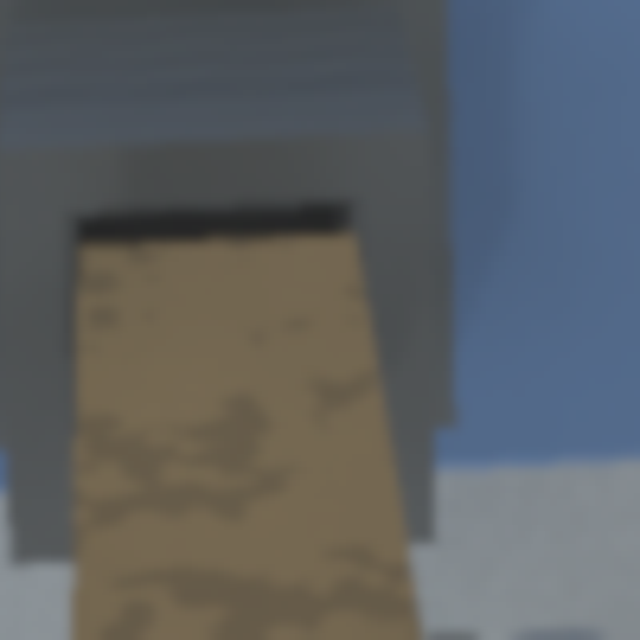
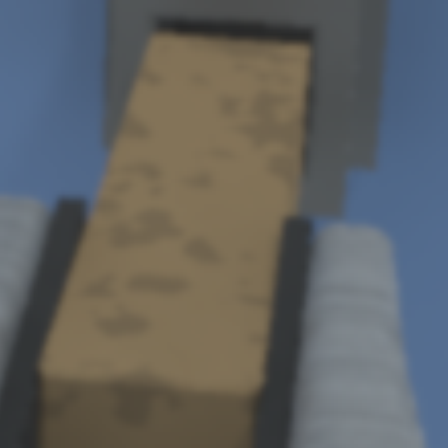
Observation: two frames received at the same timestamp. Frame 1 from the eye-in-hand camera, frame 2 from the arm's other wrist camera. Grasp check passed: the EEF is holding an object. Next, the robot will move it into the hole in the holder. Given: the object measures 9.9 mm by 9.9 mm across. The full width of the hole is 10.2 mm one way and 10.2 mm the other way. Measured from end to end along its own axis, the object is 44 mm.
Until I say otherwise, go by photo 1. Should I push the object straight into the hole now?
Yes. It's lined up and straight, so guide it straight in.

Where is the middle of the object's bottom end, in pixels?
[220, 370]

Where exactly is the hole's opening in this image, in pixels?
[218, 348]

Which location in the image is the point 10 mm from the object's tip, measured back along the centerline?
[230, 506]

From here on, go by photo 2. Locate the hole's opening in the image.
[230, 98]

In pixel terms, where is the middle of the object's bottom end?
[226, 111]

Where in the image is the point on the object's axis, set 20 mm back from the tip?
[196, 245]

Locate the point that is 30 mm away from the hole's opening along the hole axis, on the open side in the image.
[182, 310]

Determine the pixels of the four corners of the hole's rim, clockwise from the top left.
[155, 19], [313, 31], [303, 176], [149, 163]

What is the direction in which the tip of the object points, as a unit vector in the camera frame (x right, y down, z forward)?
[0.11, -0.34, 0.93]

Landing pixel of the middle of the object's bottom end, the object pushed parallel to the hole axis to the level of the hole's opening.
[229, 99]

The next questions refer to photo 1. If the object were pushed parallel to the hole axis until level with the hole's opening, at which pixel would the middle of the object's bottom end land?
[219, 346]

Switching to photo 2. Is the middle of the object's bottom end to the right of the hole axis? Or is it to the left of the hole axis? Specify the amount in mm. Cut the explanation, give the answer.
0 mm
